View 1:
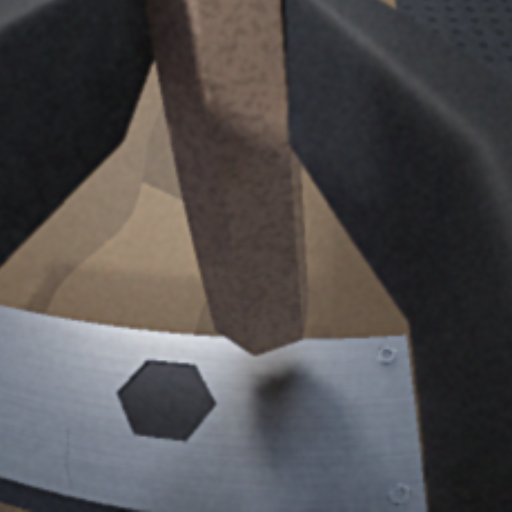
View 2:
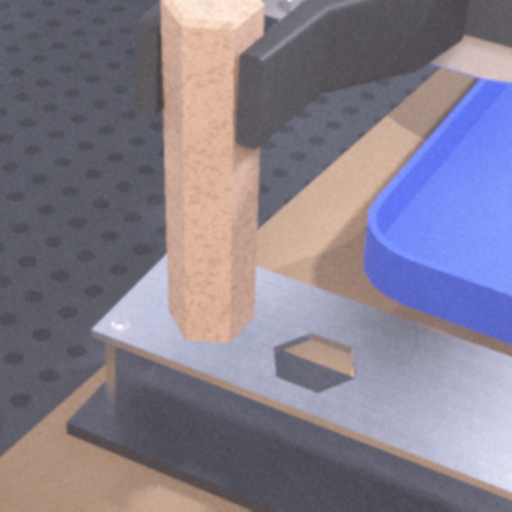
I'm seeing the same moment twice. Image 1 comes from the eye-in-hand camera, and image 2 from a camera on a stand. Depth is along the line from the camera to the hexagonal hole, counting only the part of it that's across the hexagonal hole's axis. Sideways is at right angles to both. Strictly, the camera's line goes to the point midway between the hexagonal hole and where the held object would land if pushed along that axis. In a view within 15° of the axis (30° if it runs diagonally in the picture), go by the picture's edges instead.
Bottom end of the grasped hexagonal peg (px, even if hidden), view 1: [263, 319]
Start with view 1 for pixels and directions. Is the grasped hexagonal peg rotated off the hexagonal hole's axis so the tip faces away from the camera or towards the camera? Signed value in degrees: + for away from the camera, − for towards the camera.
-8
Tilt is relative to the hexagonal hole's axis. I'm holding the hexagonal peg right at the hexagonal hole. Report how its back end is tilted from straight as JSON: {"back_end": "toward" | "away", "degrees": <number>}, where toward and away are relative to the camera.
{"back_end": "away", "degrees": 8}
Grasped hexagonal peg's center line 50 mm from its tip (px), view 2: [211, 168]
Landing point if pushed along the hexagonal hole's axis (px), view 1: [266, 348]
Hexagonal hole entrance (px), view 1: [165, 399]
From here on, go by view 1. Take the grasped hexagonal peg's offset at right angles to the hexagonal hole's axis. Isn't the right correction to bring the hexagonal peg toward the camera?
Yes
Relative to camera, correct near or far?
Near
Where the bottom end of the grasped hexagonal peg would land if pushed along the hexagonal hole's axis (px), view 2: [209, 367]
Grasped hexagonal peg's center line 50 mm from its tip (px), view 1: [238, 144]
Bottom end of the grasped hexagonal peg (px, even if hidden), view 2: [211, 317]
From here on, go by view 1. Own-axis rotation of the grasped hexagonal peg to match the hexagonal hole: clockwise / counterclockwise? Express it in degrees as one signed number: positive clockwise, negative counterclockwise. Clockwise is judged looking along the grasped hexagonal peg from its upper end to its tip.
+24
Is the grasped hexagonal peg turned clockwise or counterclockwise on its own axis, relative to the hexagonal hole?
Counterclockwise
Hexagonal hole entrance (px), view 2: [314, 362]
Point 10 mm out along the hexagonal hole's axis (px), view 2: [317, 332]
